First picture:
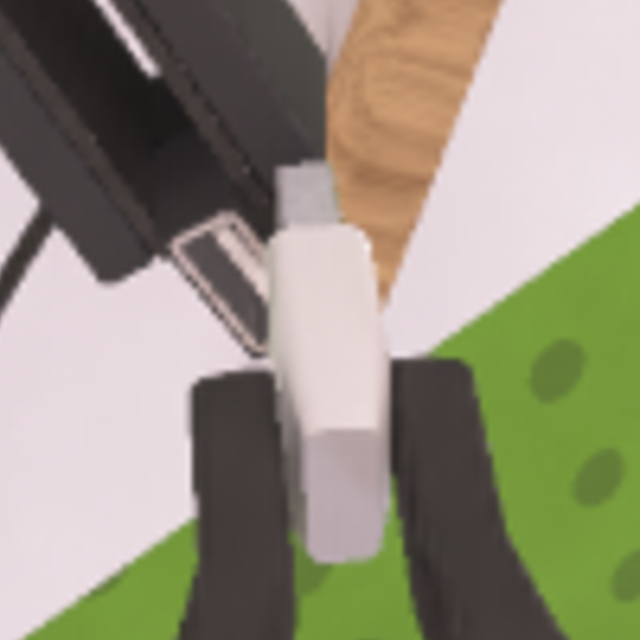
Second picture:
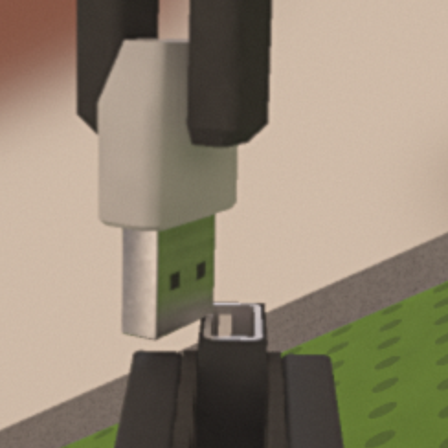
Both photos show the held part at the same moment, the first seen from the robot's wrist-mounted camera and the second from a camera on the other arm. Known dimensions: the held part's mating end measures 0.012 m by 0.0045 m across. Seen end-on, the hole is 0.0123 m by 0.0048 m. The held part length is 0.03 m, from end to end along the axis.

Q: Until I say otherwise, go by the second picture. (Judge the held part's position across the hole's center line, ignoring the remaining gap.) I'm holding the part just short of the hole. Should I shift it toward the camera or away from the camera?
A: I should shift it away from the camera.
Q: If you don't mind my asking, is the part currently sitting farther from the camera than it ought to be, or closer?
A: closer
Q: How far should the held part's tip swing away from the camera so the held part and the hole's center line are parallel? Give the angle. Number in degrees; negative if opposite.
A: 0
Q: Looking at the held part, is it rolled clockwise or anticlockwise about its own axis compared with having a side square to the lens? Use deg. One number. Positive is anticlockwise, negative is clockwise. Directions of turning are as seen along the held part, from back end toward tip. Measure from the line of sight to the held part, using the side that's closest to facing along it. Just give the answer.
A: -32
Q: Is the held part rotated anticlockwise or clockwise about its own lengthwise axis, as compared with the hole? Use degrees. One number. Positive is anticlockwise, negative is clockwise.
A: -28
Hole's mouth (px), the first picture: [245, 284]
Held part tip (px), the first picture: [305, 226]
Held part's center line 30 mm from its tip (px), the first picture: [342, 494]
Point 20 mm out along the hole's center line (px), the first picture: [261, 455]
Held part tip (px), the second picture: [169, 323]
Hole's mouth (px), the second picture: [233, 320]
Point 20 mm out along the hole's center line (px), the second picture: [238, 140]
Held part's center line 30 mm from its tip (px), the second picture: [173, 43]
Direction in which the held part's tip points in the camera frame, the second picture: [-0.03, 0.98, 0.20]
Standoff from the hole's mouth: 0 mm
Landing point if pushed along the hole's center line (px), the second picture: [169, 325]
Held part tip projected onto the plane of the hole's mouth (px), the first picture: [305, 225]
